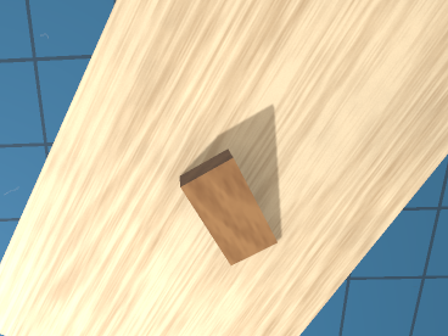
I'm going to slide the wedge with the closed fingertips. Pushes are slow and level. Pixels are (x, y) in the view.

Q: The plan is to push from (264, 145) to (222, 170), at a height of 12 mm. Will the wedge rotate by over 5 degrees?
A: Yes.
